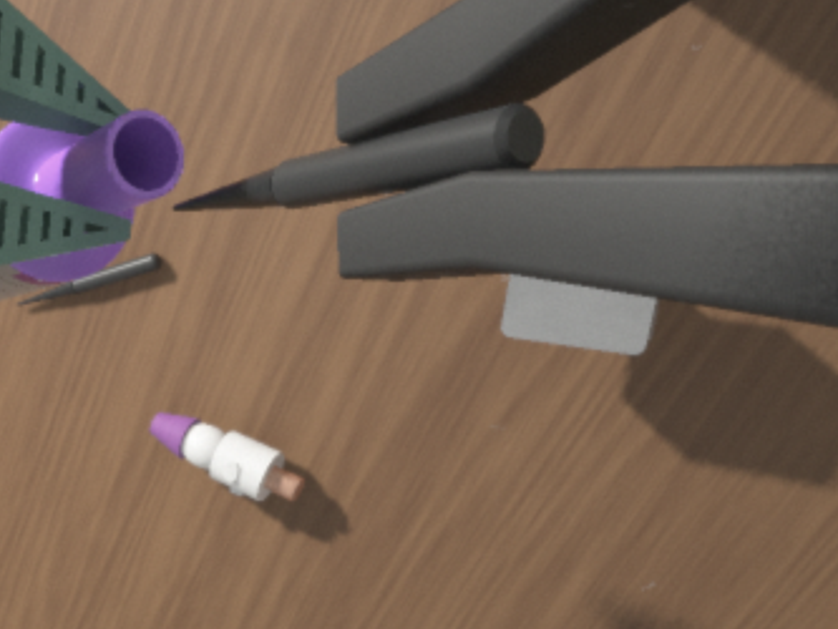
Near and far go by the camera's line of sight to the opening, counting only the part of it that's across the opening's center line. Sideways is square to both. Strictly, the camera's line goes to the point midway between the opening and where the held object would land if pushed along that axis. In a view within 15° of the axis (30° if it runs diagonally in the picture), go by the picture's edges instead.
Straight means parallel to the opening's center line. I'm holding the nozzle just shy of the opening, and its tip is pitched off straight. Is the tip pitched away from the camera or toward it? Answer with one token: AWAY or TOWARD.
AWAY
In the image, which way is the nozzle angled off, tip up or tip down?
Tip up
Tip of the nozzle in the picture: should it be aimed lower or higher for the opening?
lower
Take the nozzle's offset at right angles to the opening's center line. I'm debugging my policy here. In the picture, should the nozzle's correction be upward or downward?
Upward
